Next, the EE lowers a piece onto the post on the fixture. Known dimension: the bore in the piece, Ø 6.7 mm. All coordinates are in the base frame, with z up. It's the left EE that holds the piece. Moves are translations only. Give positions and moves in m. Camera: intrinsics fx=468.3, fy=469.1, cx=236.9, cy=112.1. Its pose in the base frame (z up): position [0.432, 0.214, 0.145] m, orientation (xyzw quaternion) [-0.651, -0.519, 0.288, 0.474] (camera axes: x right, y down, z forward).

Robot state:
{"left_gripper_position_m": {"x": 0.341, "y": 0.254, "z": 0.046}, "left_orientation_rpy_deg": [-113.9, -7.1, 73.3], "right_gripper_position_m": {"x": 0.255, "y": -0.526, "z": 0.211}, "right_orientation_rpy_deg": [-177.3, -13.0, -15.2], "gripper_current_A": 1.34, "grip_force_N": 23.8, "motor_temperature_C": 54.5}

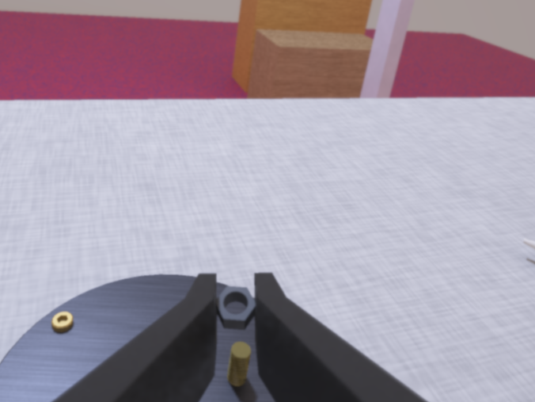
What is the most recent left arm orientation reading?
[-113.9, -7.1, 73.3]
